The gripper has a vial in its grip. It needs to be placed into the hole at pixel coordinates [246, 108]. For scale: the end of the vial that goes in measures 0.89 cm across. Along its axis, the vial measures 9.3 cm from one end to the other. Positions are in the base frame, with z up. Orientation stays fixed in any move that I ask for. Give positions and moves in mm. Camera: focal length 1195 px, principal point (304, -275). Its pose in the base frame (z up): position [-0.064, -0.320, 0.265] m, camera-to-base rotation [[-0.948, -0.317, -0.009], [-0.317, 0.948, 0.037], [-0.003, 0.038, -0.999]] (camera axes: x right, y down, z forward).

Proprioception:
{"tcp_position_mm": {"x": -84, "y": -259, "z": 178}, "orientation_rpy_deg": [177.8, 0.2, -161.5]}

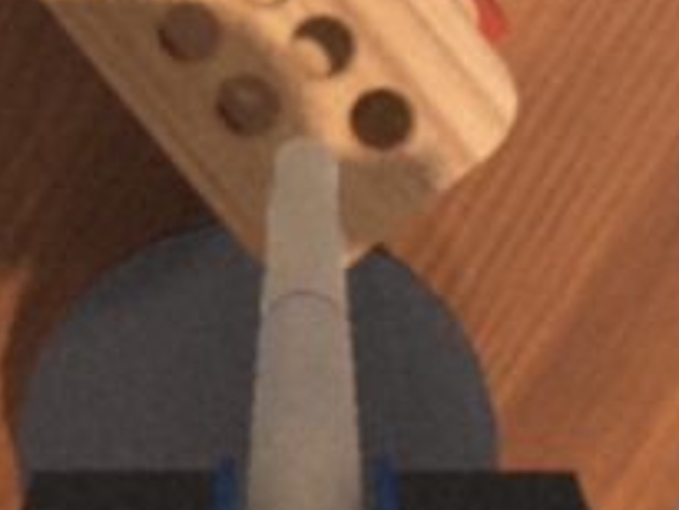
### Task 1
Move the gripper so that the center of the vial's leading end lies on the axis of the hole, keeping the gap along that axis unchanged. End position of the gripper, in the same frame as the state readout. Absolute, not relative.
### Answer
{"x": -75, "y": -257, "z": 178}

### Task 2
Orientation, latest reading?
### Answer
[177.8, 0.2, -161.5]

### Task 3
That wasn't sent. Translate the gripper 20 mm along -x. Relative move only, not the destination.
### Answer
{"x": -20, "y": 0, "z": 0}
